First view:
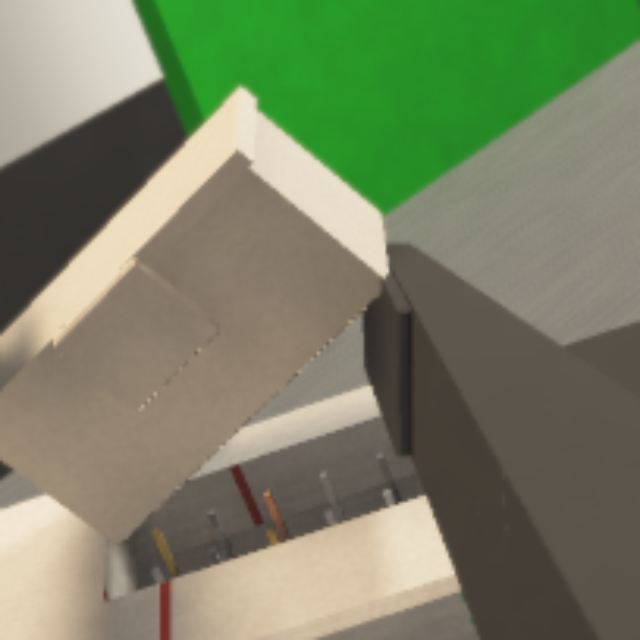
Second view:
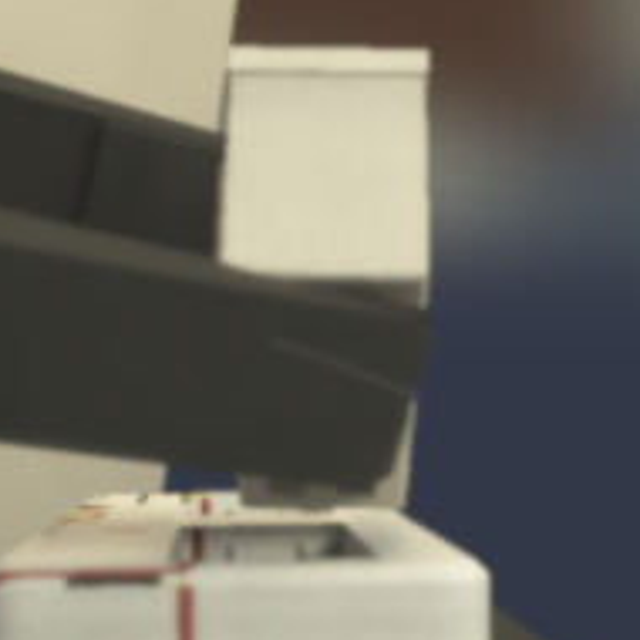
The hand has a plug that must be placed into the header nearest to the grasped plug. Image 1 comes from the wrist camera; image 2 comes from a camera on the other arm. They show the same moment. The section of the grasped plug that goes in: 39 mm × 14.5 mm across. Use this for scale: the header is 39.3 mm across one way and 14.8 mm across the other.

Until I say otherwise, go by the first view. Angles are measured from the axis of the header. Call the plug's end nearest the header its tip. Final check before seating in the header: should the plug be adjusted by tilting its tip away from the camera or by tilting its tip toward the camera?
It should be adjusted by tilting its tip 8° away from the camera.

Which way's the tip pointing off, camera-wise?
Toward the camera.
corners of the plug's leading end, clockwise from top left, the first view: (131, 461), (383, 215), (392, 285), (118, 547)
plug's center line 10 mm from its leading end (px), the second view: (324, 299)
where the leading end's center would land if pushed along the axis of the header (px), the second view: (325, 538)

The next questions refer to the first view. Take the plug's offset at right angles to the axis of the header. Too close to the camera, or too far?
Too far.

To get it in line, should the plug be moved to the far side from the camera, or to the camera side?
To the camera side, 4.5 mm.
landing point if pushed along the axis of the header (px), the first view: (288, 463)
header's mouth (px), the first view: (291, 490)

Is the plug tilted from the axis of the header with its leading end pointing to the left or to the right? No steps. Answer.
right

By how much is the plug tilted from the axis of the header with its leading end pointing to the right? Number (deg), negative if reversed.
27
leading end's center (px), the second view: (323, 406)
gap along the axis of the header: 10.5 mm
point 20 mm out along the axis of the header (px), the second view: (264, 287)

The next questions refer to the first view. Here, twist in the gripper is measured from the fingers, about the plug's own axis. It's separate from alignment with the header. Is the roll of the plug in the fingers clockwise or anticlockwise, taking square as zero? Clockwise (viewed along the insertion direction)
clockwise
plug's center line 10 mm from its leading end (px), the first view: (176, 319)
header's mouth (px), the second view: (267, 539)
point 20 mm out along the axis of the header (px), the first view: (220, 324)
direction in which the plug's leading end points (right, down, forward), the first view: [0.75, 0.63, 0.20]

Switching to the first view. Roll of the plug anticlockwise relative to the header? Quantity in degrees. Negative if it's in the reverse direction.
-3
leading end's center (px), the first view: (252, 379)
